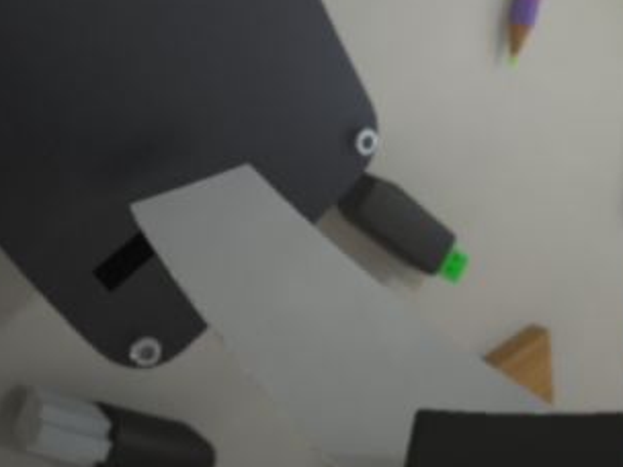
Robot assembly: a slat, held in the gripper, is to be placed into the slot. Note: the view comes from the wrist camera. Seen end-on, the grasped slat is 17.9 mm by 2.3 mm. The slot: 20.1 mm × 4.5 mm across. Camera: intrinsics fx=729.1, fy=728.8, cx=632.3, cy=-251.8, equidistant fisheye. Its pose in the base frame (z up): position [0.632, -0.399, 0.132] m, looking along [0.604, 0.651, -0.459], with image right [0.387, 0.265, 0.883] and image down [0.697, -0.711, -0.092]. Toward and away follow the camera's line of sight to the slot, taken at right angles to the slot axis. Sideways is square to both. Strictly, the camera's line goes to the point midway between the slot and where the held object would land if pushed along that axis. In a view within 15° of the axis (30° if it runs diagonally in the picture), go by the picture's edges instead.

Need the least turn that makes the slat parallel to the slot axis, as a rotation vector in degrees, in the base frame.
[-11, 1, 0]
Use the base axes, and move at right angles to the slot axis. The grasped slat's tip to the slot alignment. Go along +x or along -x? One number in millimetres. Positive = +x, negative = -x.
1.5
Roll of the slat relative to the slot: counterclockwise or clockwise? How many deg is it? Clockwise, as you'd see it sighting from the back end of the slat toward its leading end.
Clockwise, 16°
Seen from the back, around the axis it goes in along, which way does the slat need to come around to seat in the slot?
Counterclockwise
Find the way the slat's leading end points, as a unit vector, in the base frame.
[0.02, 0.19, -0.98]
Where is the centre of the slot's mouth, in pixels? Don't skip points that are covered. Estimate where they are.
(150, 240)
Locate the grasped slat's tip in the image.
(191, 190)
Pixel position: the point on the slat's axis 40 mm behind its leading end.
(372, 381)
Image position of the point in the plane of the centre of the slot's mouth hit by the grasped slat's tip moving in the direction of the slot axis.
(169, 174)
